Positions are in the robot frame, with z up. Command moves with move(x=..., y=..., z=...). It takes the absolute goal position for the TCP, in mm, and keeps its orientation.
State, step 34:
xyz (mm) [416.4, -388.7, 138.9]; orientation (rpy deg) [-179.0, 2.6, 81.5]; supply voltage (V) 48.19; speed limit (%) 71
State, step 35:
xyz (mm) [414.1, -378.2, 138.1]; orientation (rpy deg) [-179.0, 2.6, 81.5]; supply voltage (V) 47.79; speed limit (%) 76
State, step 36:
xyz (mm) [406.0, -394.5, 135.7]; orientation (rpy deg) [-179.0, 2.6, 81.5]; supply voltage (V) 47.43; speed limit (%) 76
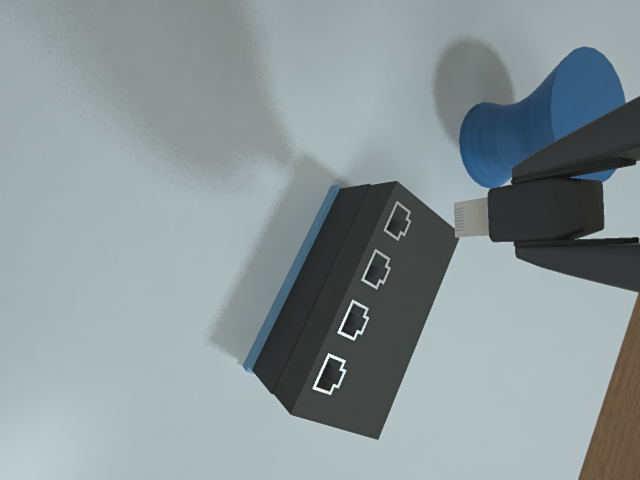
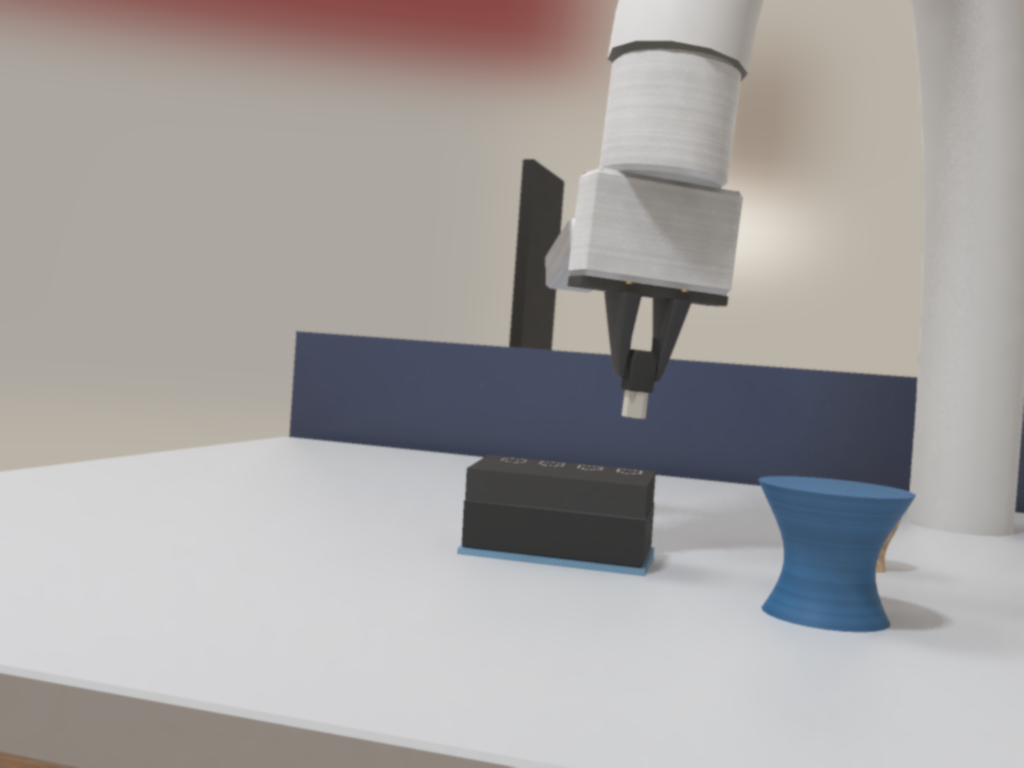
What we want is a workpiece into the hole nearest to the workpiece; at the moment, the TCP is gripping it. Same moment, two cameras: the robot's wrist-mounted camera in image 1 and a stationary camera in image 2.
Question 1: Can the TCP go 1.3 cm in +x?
move(x=419.0, y=-394.5, z=135.7)
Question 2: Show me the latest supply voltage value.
47.43 V
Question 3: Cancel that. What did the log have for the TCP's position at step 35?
[414.1, -378.2, 138.1]
